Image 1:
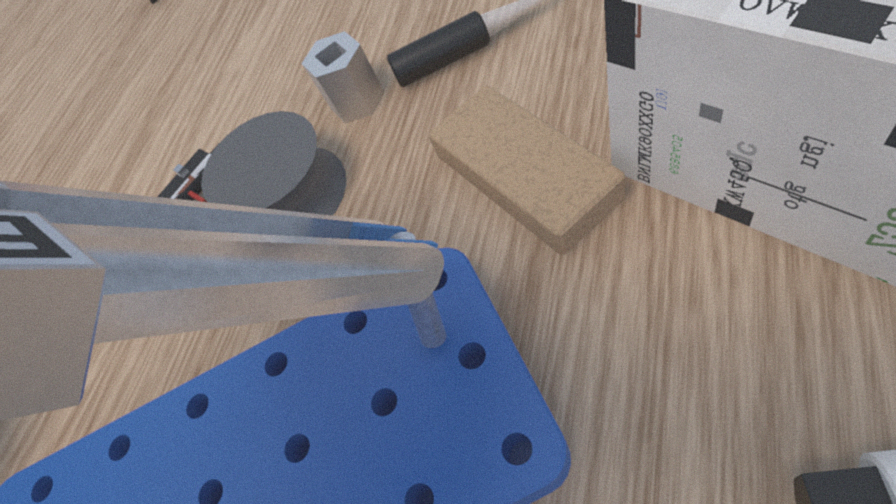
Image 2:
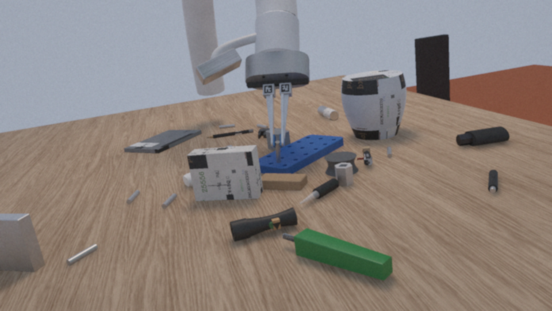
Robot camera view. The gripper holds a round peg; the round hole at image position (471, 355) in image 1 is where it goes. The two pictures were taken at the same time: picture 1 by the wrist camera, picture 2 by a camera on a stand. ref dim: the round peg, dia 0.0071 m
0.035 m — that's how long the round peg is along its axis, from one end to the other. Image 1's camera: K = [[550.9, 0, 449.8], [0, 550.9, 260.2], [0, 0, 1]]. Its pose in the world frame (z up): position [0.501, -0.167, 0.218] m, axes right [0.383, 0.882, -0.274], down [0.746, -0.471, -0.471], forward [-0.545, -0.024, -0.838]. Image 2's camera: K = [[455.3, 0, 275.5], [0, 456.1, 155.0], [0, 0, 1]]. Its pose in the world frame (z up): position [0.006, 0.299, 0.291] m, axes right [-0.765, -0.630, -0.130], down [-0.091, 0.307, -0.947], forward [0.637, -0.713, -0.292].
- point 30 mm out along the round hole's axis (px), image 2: (268, 144)
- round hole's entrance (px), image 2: (270, 163)
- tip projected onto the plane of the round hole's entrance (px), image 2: (278, 162)
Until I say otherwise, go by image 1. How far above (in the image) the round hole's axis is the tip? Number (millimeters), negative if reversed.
5.7
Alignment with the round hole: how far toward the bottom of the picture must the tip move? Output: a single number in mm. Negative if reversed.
5.7
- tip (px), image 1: (433, 337)
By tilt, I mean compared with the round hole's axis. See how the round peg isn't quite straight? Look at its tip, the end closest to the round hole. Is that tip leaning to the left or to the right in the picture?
Left
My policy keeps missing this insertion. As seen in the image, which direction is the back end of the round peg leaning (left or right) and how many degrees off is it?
Right, 4 degrees
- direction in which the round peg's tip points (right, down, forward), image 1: [0.20, 0.72, 0.67]
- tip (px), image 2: (278, 161)
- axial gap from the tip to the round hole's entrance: 1.2 mm
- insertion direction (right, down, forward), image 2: [0.13, 0.95, 0.29]
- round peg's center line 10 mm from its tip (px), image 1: (425, 313)
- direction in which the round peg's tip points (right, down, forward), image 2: [0.05, 0.82, 0.57]
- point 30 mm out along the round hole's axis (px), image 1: (438, 310)
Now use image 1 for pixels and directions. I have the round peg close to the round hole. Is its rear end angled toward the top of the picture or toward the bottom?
Top
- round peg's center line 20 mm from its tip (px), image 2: (278, 150)
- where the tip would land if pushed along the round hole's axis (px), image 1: (434, 339)
